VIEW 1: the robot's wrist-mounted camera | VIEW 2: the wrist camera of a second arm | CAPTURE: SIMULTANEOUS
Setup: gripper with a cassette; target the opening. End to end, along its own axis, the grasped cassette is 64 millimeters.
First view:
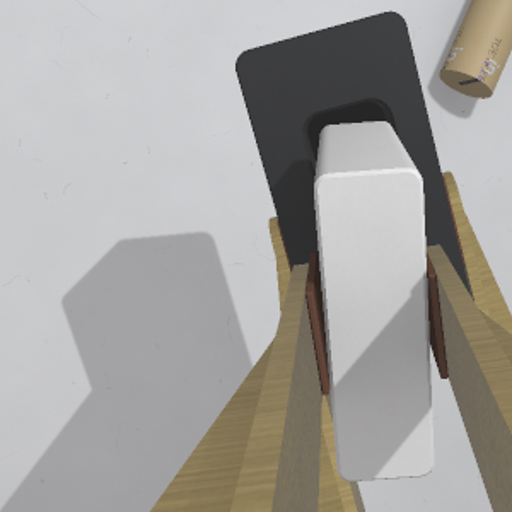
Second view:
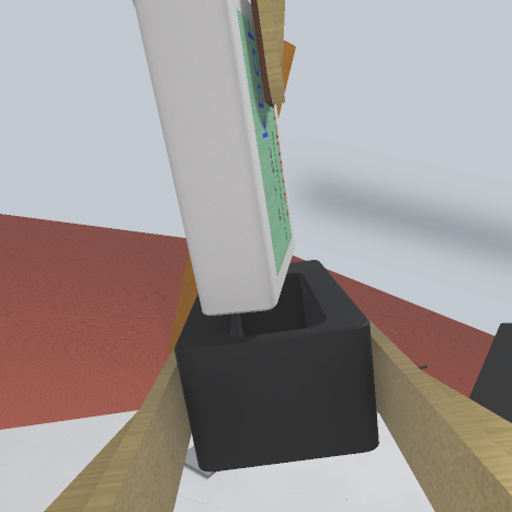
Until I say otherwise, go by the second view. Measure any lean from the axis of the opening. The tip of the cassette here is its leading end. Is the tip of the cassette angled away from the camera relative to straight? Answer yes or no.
yes

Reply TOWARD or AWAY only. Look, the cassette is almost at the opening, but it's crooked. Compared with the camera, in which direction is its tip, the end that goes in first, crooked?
AWAY

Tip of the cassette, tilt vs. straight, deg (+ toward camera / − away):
-5°

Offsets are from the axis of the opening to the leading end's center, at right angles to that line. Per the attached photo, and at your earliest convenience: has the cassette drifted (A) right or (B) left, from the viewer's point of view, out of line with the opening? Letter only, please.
B

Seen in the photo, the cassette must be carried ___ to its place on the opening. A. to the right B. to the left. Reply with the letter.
A

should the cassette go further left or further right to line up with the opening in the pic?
further right

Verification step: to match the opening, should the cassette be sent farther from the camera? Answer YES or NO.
YES
